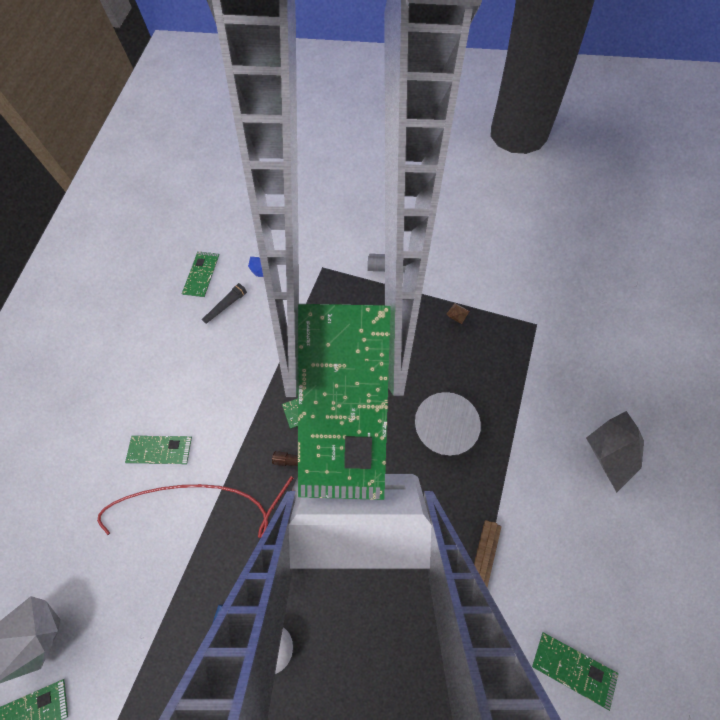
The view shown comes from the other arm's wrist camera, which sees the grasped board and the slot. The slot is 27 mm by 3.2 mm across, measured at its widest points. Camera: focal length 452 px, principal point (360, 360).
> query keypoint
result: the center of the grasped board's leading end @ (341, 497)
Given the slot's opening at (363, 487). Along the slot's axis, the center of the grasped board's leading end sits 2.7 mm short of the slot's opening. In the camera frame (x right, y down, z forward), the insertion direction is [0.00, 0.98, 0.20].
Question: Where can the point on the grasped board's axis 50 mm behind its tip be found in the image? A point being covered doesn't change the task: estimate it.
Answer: (344, 329)
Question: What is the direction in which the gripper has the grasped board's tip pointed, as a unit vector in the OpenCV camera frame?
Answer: [-0.02, 0.99, 0.17]
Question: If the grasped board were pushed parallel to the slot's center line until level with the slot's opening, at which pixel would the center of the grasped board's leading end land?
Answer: (341, 506)
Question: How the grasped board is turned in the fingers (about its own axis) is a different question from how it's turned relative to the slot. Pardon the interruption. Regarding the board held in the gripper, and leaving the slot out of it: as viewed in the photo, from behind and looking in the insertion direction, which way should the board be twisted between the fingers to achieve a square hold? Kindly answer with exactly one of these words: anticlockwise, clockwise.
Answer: anticlockwise
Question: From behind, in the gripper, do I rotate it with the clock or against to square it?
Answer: against
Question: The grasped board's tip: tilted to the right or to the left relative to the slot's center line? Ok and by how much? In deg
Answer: Left, 1 degree
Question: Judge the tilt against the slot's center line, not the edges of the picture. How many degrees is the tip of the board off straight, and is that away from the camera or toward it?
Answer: 2°, toward the camera
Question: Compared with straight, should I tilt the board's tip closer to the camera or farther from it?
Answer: Farther from the camera.
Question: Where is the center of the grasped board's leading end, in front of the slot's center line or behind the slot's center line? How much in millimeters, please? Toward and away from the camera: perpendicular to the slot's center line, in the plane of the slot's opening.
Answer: In front, 12 mm
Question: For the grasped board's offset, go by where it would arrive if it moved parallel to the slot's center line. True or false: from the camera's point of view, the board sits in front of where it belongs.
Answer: True
